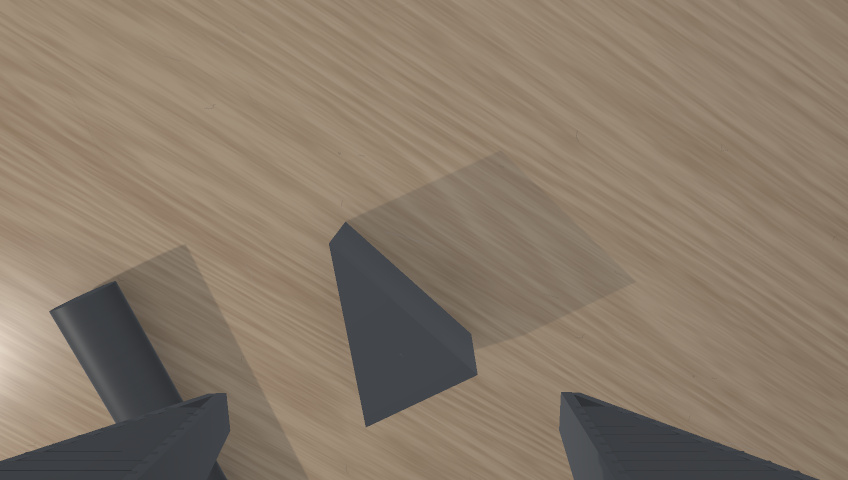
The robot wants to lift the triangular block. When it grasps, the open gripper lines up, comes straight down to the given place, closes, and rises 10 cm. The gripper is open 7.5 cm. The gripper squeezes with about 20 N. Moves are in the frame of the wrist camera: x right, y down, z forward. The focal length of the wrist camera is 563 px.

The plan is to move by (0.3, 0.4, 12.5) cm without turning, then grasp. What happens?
It's held firmly, and lifts cleanly.

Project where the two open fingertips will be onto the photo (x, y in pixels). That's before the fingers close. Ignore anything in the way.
(330, 335) and (498, 334)
